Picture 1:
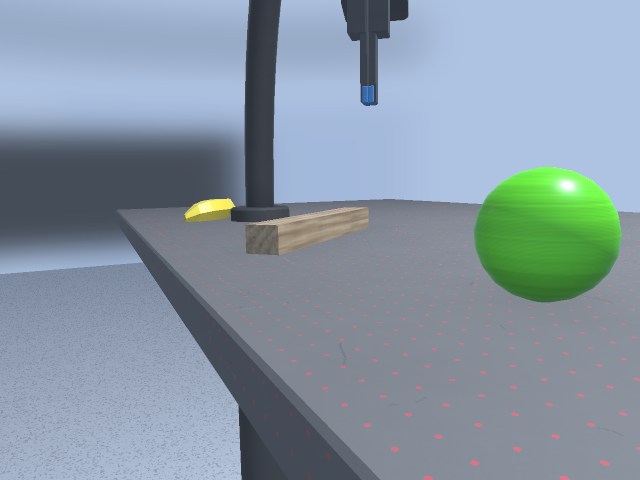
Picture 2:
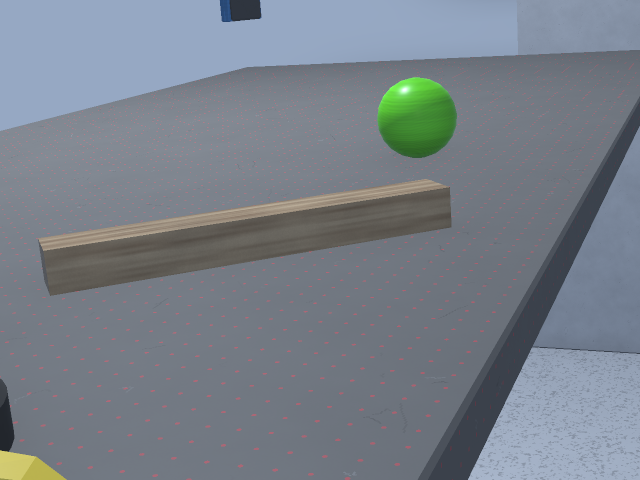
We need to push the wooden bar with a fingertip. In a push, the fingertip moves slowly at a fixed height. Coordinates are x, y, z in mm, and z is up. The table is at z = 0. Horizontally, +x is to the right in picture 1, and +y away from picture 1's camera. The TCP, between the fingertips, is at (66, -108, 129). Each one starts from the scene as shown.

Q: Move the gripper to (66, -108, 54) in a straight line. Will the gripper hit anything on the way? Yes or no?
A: No

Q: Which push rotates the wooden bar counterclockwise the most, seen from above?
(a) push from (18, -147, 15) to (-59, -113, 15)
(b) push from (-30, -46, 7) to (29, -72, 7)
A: (b)

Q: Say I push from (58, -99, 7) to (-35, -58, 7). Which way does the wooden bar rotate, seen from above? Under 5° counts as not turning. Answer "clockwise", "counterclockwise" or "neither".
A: clockwise
